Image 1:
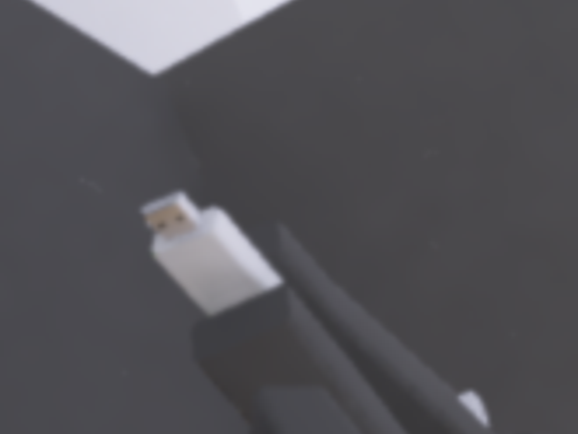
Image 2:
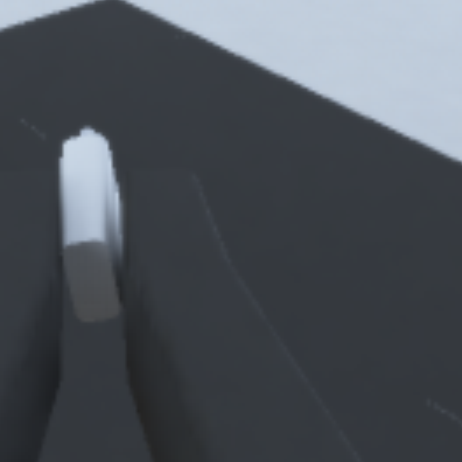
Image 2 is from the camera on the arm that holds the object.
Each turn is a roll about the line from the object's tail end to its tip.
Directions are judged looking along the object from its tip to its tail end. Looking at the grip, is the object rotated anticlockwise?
no
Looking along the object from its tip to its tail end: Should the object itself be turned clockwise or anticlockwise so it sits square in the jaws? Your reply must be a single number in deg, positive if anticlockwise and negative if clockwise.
10
